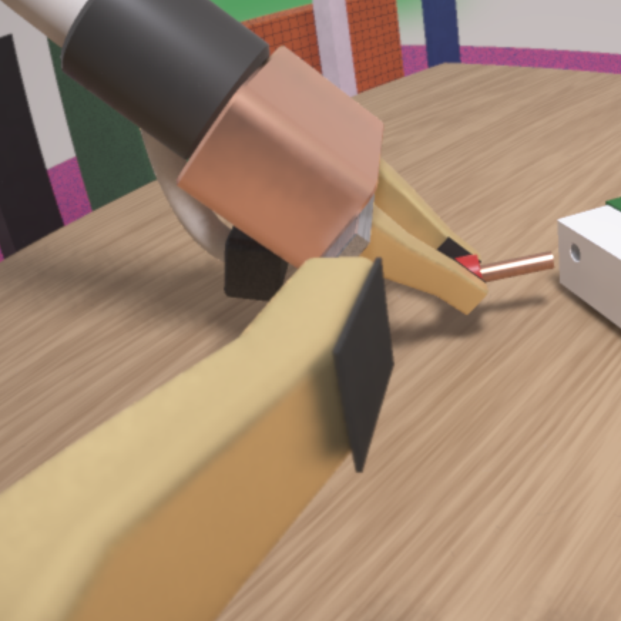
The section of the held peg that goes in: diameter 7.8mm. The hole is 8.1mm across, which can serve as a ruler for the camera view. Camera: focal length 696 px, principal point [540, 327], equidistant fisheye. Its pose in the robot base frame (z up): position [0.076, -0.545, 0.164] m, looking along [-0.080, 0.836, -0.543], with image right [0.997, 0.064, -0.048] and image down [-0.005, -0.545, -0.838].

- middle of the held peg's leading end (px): [552, 259]
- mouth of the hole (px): [575, 252]
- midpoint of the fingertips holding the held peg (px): [473, 282]
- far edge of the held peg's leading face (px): [551, 260]
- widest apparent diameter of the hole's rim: 18 px
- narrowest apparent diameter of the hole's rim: 9 px
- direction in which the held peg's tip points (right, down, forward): [0.98, -0.21, 0.07]
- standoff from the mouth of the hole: 11 mm
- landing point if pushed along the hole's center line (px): [574, 252]

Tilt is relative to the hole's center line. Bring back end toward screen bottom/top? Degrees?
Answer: Toward screen bottom, 6°

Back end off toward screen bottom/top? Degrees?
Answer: Toward screen top, 6°

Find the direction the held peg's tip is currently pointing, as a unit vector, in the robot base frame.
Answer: [0.97, 0.23, 0.09]

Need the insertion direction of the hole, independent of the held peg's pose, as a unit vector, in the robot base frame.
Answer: [0.82, 0.57, 0.00]

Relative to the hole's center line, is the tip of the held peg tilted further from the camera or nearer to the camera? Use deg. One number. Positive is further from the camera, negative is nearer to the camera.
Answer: -21

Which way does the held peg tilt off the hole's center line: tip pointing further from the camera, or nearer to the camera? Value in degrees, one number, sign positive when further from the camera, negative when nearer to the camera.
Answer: -21
